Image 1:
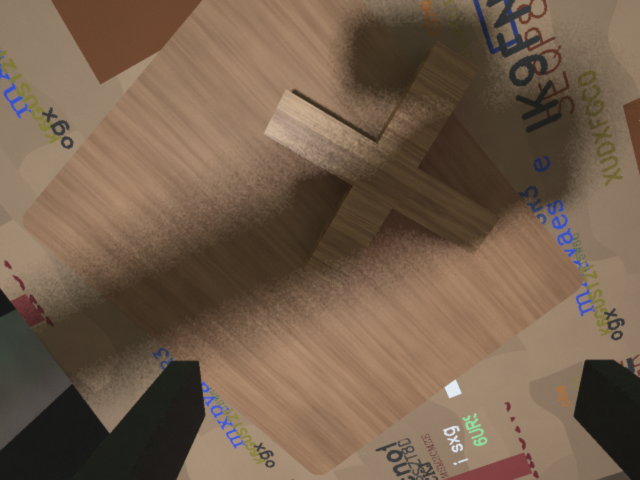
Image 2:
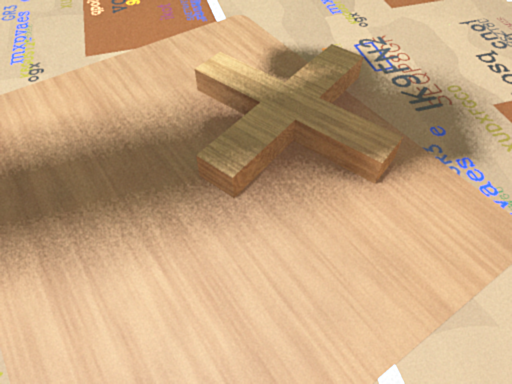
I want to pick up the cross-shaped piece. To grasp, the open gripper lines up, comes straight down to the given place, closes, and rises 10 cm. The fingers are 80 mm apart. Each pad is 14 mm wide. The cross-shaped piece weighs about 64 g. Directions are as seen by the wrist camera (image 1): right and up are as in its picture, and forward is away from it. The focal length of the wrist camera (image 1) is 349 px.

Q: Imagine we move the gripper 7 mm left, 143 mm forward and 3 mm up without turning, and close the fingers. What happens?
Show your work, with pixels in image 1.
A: Open fingertips: (268, 286) and (397, 285)
Their height above the table: 7 mm
Way in: clear.
The fingers overlap it by 10 mm from their tips.
They meet a corner or a slope.
That's too steep for friction to hold.
Answer: It slips out as the fingers close.
